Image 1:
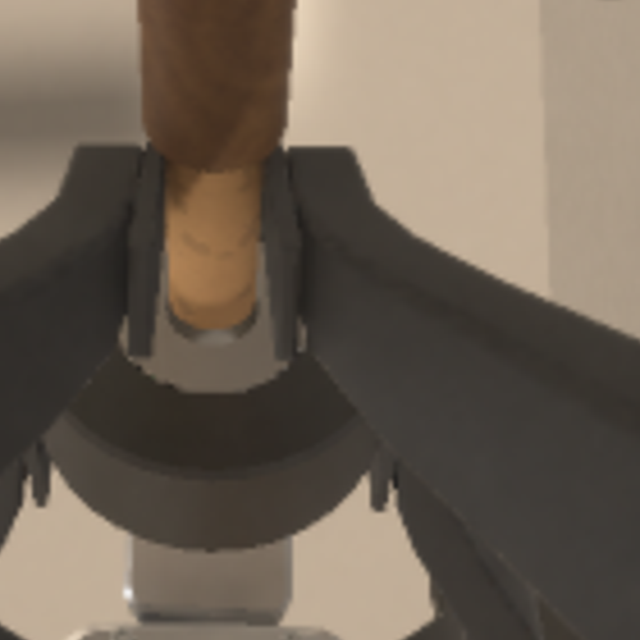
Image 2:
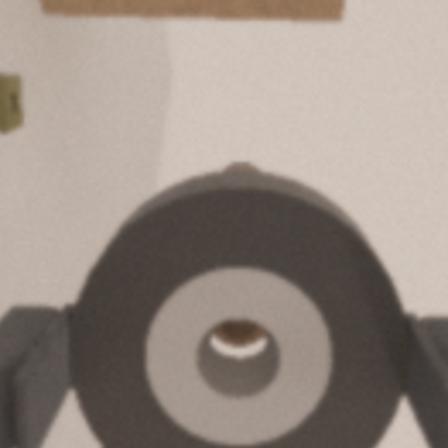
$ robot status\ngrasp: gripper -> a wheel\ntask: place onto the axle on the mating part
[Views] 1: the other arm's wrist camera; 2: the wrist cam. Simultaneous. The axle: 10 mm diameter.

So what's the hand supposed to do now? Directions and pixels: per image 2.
It's lined up and straight, so guide it straight on.
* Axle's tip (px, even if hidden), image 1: (212, 304)
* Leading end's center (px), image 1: (212, 307)
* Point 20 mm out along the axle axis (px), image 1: (210, 399)
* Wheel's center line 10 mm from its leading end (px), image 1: (211, 356)
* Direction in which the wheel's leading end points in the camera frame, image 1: [-0.01, -0.70, -0.71]
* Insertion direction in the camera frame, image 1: [-0.01, -0.70, -0.71]
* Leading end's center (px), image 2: (239, 320)
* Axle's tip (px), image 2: (239, 319)
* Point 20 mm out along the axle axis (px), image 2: (238, 366)
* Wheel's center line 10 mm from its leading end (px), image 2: (238, 342)
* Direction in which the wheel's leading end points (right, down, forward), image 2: [0.02, -0.27, 0.96]
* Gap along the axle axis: 1 mm
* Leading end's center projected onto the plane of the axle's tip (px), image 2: (239, 319)
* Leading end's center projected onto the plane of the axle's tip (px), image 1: (212, 304)
